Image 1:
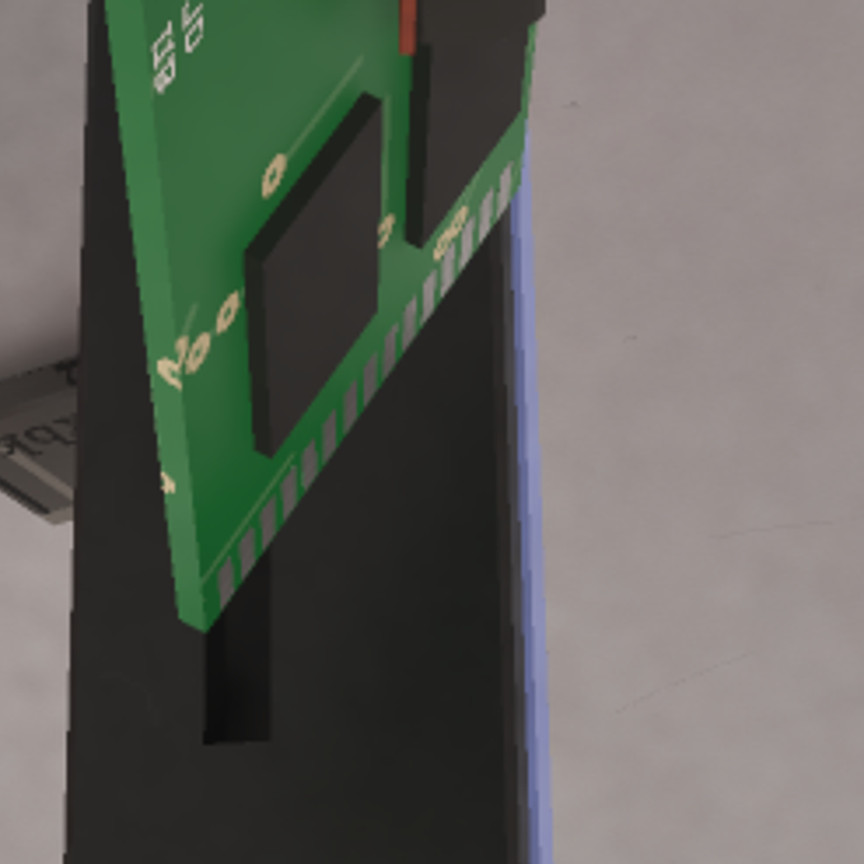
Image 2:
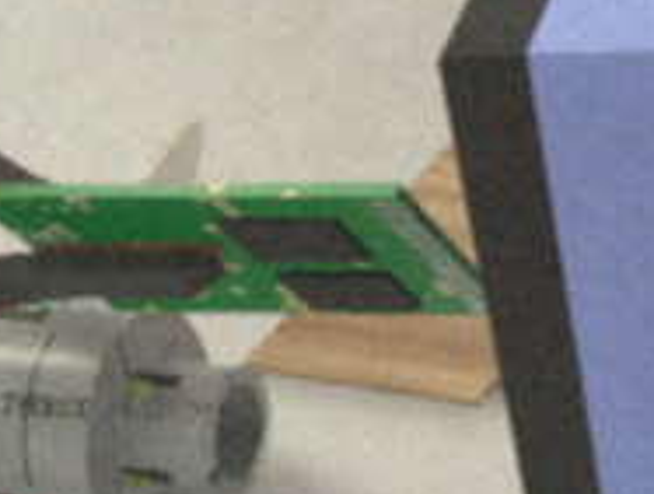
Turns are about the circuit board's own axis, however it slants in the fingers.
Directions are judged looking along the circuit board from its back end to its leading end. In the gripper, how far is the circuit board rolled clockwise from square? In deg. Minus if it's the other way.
31

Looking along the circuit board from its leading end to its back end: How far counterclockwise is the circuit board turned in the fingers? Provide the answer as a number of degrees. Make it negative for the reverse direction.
31

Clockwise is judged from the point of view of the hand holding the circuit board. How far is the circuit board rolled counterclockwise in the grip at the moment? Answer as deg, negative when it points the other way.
-31
